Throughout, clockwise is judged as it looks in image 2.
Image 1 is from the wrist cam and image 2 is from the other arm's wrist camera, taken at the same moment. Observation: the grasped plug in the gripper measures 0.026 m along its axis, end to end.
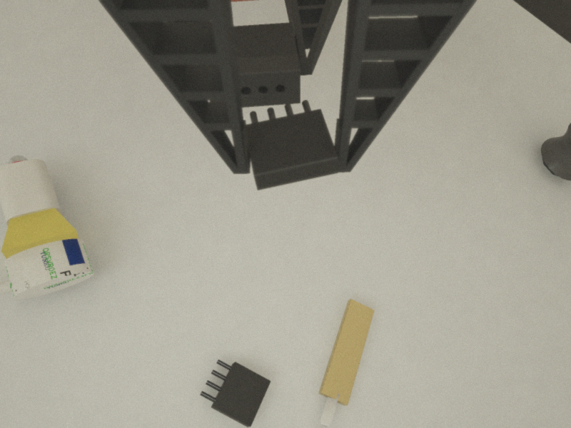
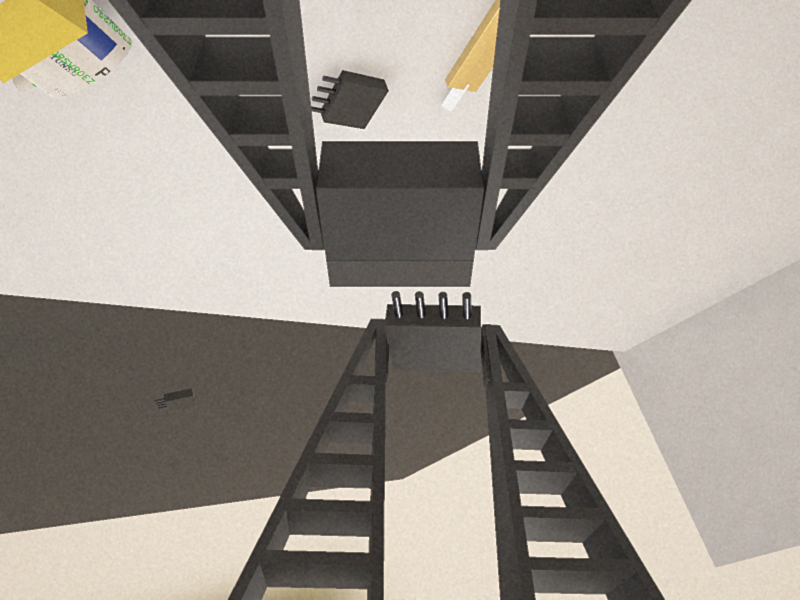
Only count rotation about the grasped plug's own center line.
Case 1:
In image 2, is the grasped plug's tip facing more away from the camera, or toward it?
Toward
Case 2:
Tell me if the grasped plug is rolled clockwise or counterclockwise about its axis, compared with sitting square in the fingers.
Clockwise
